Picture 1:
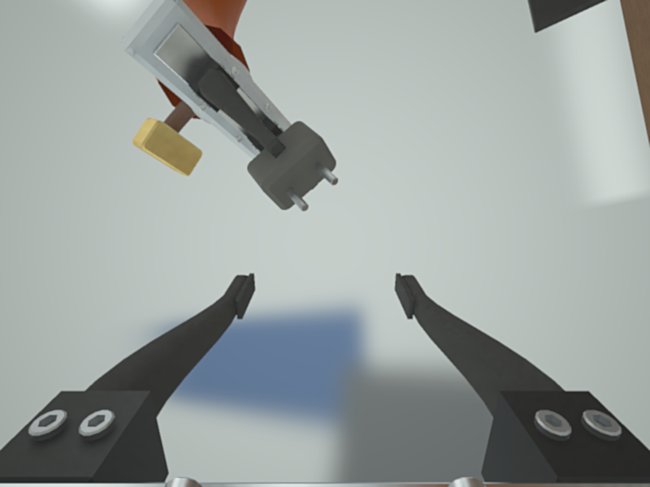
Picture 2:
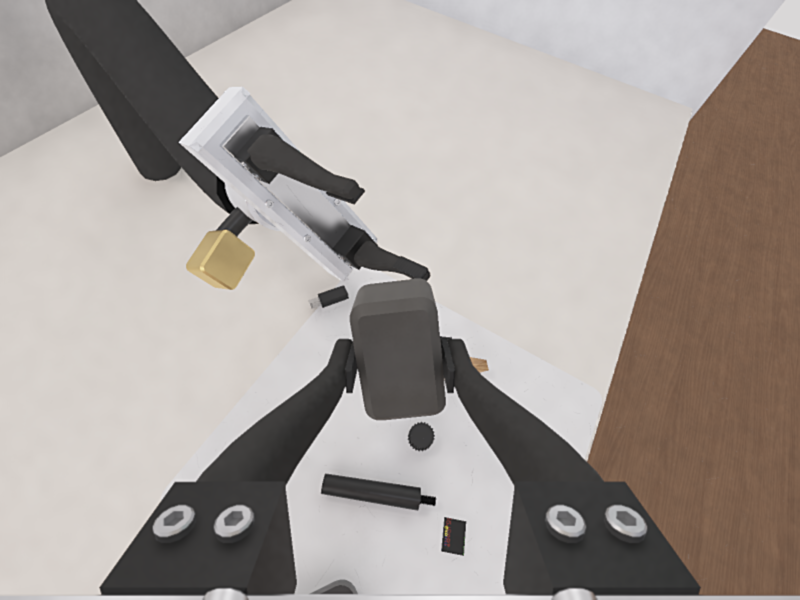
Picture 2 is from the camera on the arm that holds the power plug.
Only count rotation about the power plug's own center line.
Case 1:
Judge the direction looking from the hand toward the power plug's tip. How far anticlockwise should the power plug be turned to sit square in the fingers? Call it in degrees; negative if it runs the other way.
-6.7
